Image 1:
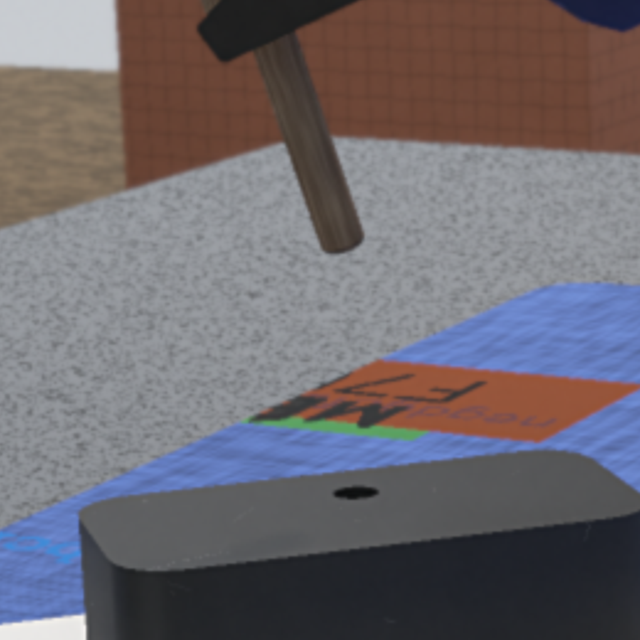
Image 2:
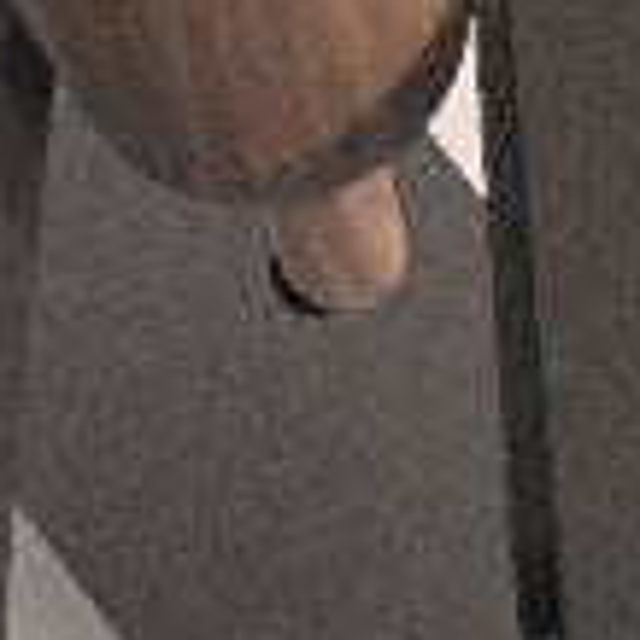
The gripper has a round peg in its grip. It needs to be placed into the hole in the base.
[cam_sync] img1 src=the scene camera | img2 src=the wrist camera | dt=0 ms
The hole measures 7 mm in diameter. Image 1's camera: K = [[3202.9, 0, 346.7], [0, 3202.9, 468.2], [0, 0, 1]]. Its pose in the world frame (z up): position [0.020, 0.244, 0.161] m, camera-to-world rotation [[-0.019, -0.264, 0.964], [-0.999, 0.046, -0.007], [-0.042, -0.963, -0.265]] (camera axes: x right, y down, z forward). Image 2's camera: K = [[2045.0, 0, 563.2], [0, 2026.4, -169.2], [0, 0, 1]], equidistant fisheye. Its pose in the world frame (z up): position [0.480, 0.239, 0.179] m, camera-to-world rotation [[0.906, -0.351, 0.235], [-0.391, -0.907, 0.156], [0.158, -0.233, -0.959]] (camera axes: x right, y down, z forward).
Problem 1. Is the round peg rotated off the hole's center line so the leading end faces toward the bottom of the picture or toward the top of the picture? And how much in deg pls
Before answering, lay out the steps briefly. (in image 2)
Leading end at (345, 254)
30 mm back along its center line: (279, 59)
If it were straight, that would be at (385, 234)
The difference has a component of 174.9 px toward the top of the picture
At about 24.37 px/mm, that's 174.9 / 24.37 = 7.2 mm
Its rear end leans asin(7.2 / 30) = 14° that way, so its leading end points toward the bottom of the picture
Answer: 14° down
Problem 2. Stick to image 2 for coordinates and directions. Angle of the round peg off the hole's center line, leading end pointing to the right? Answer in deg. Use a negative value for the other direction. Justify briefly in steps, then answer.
Leading end at (345, 254)
30 mm back along its center line: (279, 59)
If it were straight, that would be at (385, 234)
The difference has a component of 107.3 px to the left
At about 24.7 px/mm, that's 107.3 / 24.7 = 4.3 mm
Its rear end leans asin(4.3 / 30) = 8° that way, so its leading end points to the right
Answer: +8
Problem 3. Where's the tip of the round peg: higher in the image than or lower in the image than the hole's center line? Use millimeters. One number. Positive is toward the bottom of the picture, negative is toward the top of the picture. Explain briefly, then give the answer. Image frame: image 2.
Leading end at (345, 254), hole at (317, 268)
Gap along the axis ≈ 37.7 mm
Pushed straight in, it lands at (317, 268)
Its miss has a component of 0.0 px toward the top of the picture
Scale that way ≈ 13.55 px/mm
Offset = 0.0 / 13.55 = 0.0 mm
Answer: 0.0
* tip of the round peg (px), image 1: (345, 248)
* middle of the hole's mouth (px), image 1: (355, 492)
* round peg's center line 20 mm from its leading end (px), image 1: (302, 122)
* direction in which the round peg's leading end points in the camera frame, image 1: [0.32, 0.90, 0.29]
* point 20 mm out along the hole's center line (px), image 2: (330, 262)
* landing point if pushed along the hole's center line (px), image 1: (355, 492)
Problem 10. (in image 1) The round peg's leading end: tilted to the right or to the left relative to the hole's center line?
right
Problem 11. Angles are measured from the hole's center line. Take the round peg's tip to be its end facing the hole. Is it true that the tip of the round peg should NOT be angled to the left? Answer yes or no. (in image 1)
no
